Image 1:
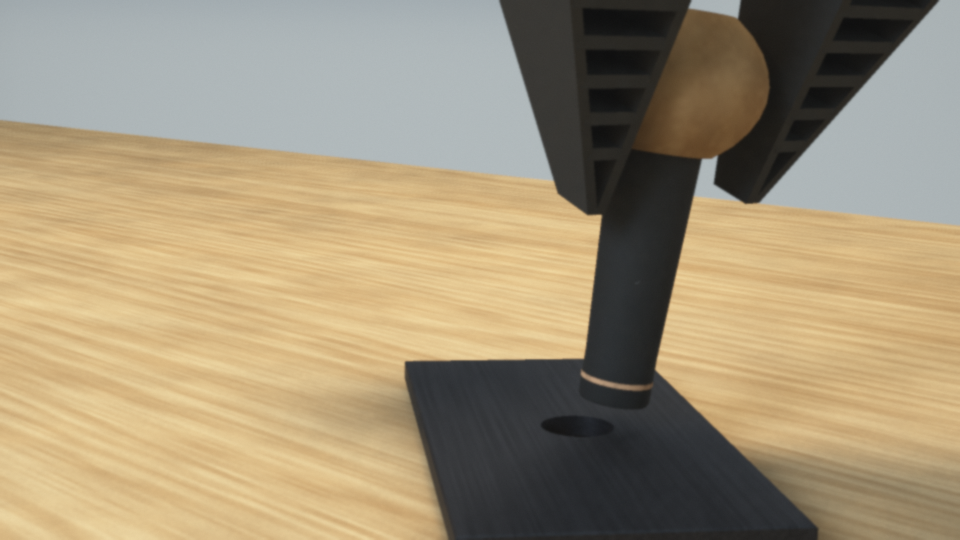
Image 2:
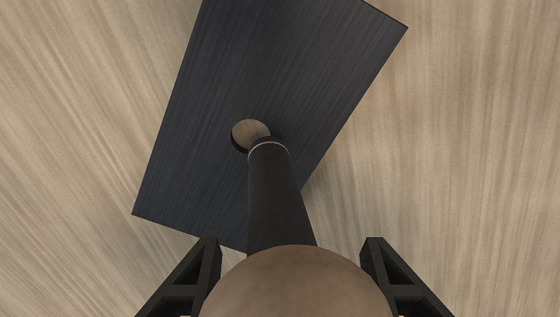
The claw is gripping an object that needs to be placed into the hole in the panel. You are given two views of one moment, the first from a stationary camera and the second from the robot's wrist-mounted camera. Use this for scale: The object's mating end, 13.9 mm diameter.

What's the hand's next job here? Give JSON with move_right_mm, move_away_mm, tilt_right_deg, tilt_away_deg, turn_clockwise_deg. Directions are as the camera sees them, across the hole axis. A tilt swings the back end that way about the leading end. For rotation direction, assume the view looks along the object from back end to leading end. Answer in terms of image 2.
{"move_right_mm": -6.6, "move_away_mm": -2.1, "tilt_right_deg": -7, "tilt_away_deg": -3, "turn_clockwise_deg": 0}

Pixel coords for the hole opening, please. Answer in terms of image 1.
[577, 426]

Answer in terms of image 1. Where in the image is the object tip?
[613, 399]

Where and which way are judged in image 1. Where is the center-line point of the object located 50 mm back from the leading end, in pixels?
[657, 144]

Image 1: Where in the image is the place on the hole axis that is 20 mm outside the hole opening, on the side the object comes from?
[580, 325]

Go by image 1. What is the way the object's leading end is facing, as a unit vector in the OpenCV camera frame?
[-0.15, 0.98, 0.16]

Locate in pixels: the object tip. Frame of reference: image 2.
[268, 152]

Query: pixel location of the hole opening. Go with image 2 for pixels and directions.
[250, 137]

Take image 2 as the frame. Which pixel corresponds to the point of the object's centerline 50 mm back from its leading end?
[286, 280]

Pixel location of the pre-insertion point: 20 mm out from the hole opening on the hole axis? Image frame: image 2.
[245, 168]

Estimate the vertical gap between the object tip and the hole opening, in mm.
5.2 mm

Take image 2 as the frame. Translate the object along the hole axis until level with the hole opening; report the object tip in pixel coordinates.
[268, 145]

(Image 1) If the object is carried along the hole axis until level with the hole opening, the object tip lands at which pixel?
[612, 425]

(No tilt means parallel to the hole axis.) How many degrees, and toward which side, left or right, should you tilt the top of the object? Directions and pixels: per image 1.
7 degrees, left

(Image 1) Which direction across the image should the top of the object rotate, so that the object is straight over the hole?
Left
